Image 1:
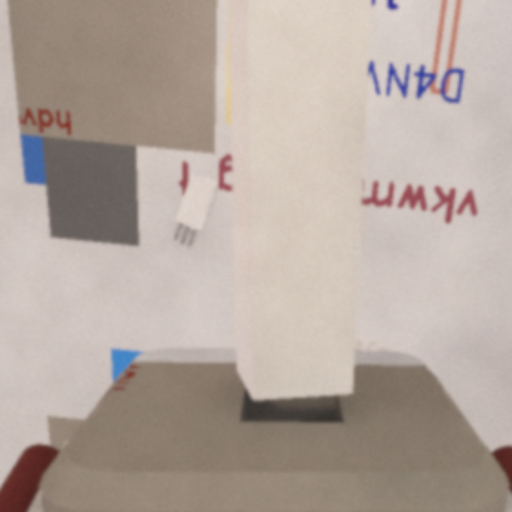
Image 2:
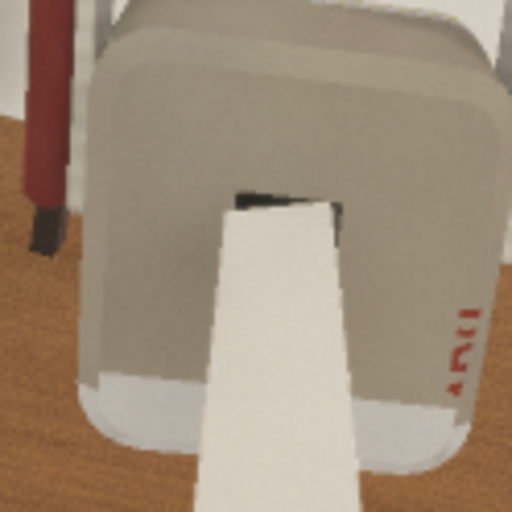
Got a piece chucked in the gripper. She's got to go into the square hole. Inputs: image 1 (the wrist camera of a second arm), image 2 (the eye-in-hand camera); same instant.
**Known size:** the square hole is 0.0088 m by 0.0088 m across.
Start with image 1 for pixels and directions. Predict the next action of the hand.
Roll the piece 13° clockwise, as seen from its rear end. Then guide it straight in.
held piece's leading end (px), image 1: (292, 381)
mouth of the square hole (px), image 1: (291, 404)
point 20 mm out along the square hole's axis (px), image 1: (294, 166)
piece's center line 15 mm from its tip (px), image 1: (294, 203)
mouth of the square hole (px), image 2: (284, 248)
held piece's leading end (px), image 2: (284, 257)
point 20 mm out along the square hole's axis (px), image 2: (285, 337)
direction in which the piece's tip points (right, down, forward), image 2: [-0.07, -0.51, 0.86]
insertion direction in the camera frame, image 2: [-0.07, -0.51, 0.86]
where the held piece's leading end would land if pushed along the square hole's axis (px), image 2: (284, 249)
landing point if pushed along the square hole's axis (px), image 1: (291, 404)
